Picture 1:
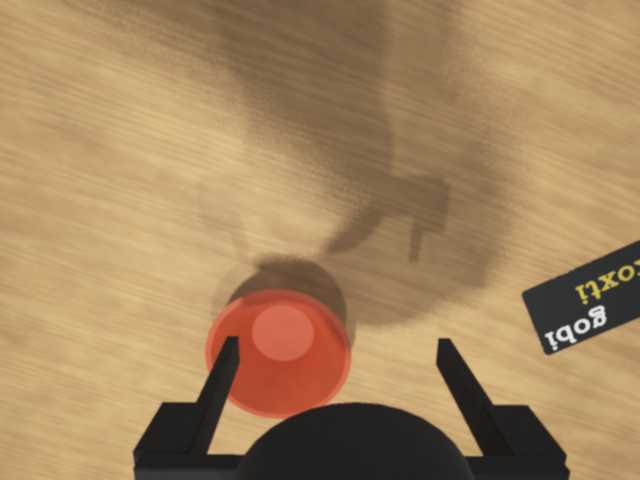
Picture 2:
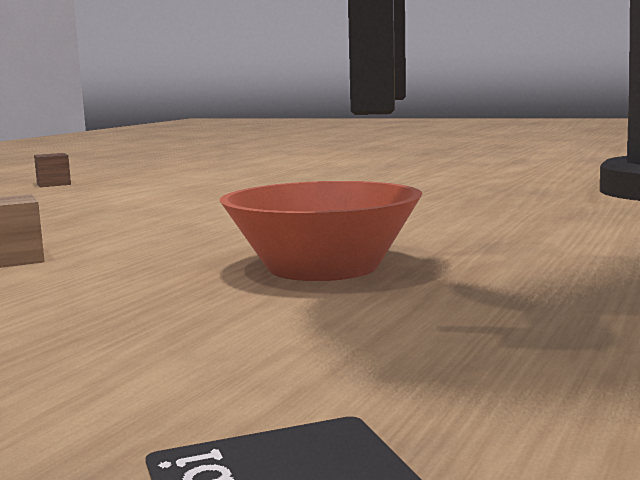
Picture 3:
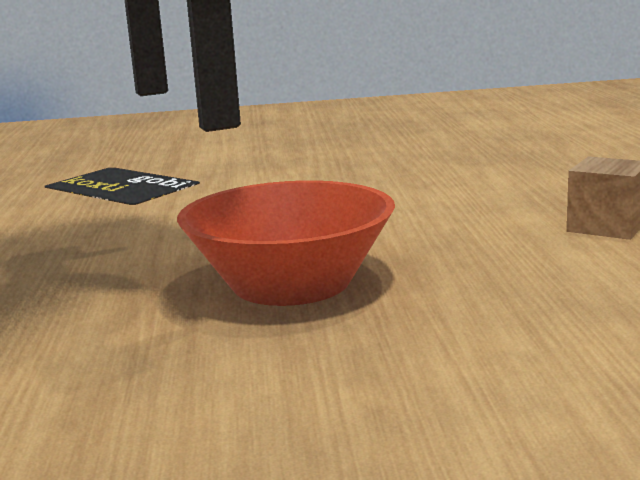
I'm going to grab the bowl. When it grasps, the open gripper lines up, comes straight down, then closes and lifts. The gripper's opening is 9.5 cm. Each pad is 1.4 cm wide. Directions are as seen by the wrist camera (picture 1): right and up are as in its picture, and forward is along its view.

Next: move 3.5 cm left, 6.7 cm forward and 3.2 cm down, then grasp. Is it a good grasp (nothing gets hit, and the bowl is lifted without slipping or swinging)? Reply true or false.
true
